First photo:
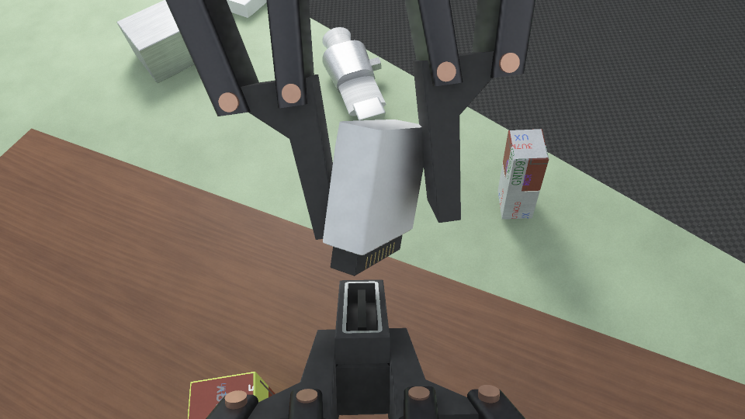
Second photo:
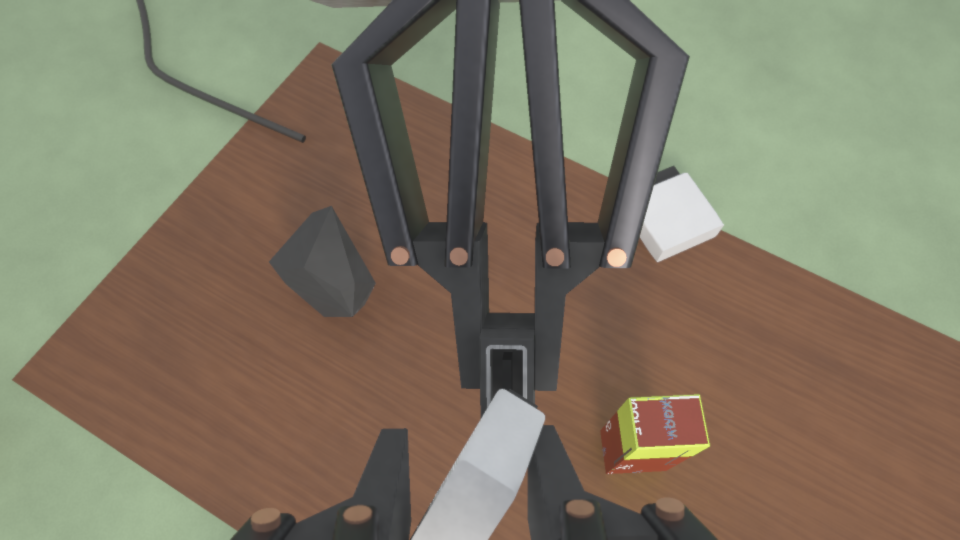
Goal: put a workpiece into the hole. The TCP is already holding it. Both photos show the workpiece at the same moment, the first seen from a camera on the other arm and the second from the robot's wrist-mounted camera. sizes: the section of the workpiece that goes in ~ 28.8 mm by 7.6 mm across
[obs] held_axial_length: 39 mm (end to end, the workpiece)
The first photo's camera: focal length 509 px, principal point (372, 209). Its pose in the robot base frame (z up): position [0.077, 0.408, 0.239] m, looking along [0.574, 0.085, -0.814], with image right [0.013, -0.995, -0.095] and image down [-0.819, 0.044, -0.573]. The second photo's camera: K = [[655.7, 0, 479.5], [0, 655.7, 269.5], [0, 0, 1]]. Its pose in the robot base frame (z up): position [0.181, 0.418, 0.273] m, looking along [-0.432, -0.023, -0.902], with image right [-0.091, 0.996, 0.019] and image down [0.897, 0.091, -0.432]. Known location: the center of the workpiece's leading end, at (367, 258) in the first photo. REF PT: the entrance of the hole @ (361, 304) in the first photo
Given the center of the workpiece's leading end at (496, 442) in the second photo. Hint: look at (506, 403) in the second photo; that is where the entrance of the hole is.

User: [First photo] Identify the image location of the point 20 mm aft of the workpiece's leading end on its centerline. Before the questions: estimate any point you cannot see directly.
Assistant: (378, 191)
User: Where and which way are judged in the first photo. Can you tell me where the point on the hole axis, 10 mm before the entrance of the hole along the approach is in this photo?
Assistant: (361, 272)
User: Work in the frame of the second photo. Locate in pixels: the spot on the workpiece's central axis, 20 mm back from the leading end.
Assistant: (474, 487)
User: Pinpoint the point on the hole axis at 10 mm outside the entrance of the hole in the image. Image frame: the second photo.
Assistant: (504, 420)
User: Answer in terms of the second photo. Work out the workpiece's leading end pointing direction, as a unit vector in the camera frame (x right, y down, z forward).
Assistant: [0.25, -0.23, 0.94]
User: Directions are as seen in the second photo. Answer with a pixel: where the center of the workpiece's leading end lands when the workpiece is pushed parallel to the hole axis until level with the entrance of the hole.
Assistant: (499, 420)
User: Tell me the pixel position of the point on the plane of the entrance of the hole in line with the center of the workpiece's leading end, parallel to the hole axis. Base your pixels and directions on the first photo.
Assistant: (368, 296)
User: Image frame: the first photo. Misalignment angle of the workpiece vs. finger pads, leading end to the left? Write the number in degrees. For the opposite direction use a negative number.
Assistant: 16
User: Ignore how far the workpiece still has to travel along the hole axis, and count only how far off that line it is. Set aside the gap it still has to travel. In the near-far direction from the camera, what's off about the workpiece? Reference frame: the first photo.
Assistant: It's too far from the camera.
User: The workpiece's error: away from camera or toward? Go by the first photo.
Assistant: Away from the camera.
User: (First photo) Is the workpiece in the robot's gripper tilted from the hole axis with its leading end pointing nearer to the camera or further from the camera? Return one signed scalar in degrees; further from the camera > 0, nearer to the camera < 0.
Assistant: -1
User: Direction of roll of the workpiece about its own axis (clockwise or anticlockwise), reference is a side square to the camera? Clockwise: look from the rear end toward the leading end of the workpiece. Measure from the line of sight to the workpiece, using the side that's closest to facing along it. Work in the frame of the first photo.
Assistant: Clockwise
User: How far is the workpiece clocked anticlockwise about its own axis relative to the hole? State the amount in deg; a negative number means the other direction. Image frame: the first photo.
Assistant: -29
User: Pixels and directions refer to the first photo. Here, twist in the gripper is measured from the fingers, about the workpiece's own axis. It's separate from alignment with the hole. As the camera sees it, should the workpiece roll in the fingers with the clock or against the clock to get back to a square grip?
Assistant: against the clock
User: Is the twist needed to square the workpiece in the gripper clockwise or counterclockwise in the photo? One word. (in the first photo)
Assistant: counterclockwise
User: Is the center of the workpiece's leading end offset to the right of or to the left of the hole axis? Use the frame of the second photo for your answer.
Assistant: Left
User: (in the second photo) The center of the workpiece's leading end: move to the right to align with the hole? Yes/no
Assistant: Yes
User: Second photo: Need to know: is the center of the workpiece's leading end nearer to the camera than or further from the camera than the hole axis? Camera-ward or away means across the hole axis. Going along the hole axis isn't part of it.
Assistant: Further
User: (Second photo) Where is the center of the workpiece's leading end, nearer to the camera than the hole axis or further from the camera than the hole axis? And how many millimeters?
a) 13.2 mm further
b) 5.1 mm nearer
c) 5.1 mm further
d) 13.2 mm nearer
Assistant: c
